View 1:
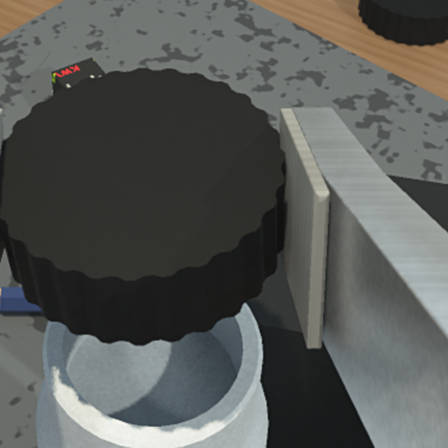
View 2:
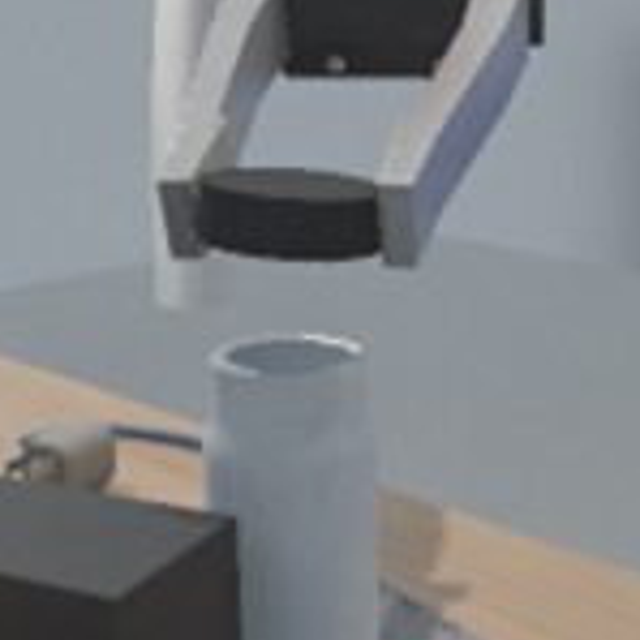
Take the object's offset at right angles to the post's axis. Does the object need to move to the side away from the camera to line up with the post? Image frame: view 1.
No

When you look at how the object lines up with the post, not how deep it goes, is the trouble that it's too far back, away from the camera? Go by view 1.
Yes

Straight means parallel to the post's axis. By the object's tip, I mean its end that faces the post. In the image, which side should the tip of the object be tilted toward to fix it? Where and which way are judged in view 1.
Left

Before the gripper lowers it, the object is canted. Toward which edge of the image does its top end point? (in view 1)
Left

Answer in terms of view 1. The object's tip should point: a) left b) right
a

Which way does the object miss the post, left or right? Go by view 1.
left
